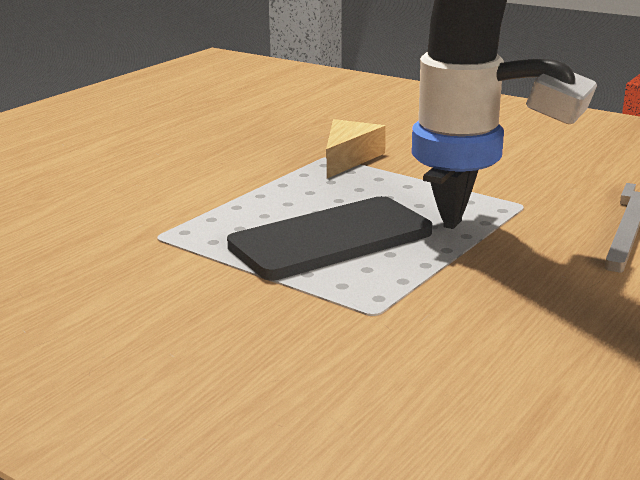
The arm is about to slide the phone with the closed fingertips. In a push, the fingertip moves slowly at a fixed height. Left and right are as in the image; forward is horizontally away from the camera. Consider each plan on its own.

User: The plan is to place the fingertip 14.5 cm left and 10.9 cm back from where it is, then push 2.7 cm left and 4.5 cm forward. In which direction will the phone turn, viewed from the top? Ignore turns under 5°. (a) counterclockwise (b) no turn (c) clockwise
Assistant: c

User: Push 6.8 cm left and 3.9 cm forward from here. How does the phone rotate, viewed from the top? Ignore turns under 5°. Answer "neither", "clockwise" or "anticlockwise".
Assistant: anticlockwise

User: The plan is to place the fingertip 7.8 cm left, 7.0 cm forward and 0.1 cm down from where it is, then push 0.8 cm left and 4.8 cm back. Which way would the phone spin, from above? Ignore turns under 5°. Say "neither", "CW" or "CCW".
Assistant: CW
